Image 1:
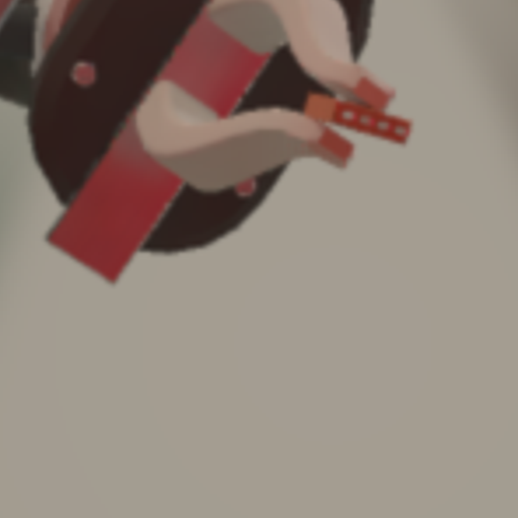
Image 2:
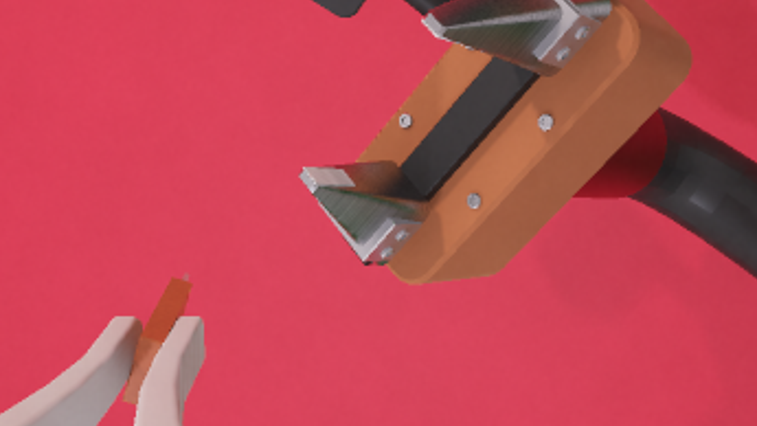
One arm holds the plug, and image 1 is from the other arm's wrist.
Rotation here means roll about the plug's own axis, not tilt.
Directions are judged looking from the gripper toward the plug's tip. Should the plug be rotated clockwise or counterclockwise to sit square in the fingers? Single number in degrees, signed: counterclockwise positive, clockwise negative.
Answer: +18.6
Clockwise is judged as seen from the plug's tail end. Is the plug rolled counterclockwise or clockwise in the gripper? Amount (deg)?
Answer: 18.6 degrees clockwise
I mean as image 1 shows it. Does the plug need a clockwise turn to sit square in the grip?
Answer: Yes
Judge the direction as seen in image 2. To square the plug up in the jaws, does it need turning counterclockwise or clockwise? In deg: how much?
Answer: 18.6 degrees counterclockwise
